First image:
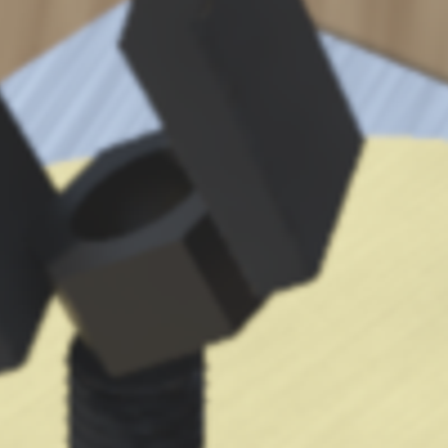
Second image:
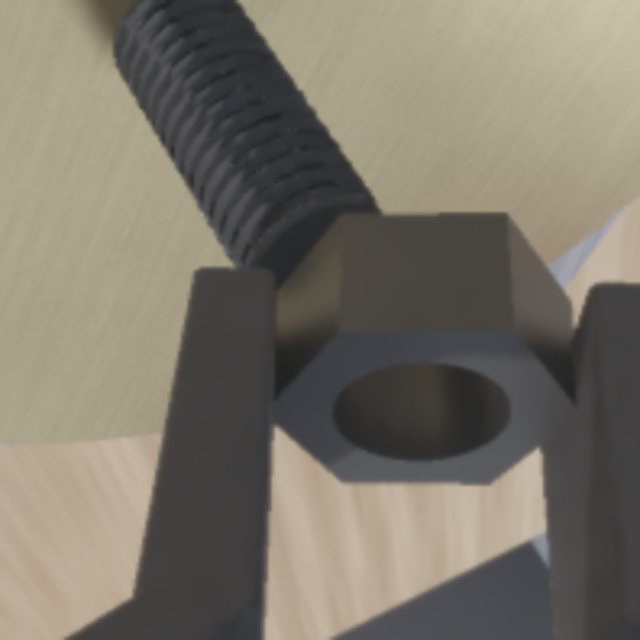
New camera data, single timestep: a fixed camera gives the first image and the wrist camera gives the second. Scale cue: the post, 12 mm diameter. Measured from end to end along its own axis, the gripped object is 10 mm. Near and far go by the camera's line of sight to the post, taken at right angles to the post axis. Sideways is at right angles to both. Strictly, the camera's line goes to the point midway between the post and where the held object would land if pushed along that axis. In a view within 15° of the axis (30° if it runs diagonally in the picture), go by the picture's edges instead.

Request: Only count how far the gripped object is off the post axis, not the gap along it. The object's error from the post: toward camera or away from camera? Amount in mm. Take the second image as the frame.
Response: Away from camera, 2.1 mm.
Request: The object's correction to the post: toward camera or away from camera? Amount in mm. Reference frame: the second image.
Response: Toward camera, 2.1 mm.
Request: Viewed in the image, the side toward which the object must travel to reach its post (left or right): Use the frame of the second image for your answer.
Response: Left
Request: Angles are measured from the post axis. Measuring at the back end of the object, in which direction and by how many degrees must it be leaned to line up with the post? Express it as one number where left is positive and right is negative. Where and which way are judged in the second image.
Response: -25.3°
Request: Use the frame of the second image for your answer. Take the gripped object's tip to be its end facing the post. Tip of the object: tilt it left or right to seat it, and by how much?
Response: Left by 25.3°
